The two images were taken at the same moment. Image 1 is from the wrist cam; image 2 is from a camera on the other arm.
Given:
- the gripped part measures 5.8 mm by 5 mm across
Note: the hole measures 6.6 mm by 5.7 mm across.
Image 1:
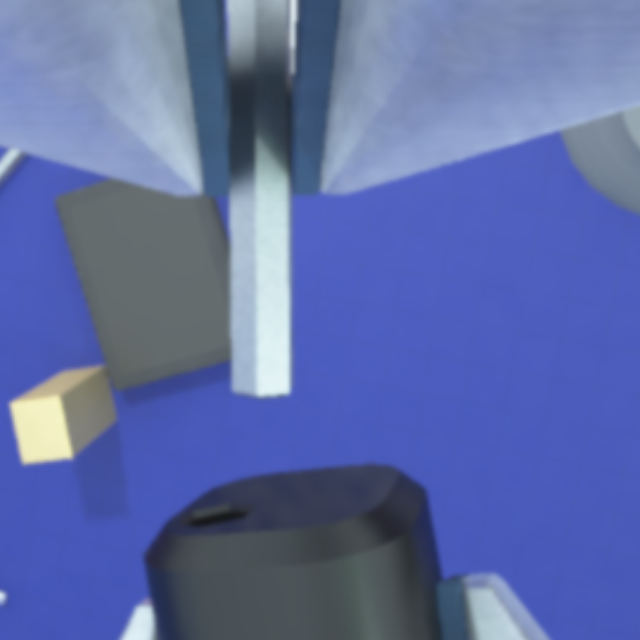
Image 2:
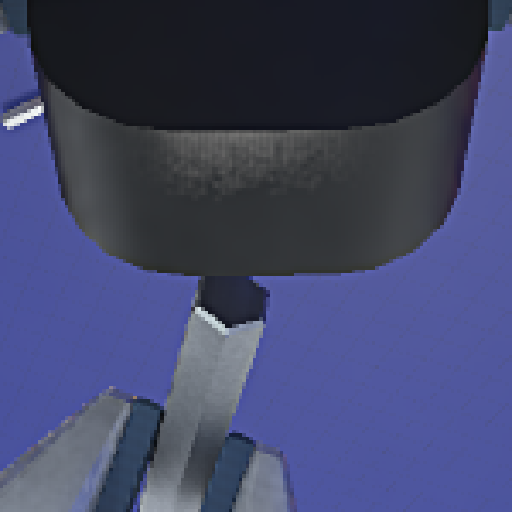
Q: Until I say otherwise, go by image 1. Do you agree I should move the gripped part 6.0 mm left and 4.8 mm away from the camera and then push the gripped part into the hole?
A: No. Swing the gripped part's rear end 9.0 deg left and 7.1 deg away from the camera, pivoting on its tip. Turn it 7.9 deg clockwise, as seen from its rear end. Then make that move, and slide it straight in.
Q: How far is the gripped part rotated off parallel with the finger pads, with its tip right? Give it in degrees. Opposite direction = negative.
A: 0.0
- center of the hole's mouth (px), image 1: (216, 515)
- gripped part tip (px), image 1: (263, 391)
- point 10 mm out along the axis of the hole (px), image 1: (198, 407)
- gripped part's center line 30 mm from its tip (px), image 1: (260, 47)
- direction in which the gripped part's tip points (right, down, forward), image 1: [0.01, 1.00, 0.07]
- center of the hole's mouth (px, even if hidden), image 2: (344, 177)
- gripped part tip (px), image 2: (232, 298)
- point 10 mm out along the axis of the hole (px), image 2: (338, 261)
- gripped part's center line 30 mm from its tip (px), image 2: (173, 493)
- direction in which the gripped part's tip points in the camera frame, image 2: [0.17, -0.66, -0.73]
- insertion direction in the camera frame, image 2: [-0.02, -0.63, -0.78]
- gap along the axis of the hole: 11.0 mm
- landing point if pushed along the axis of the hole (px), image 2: (228, 207)
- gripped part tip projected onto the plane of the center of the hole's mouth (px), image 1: (285, 516)
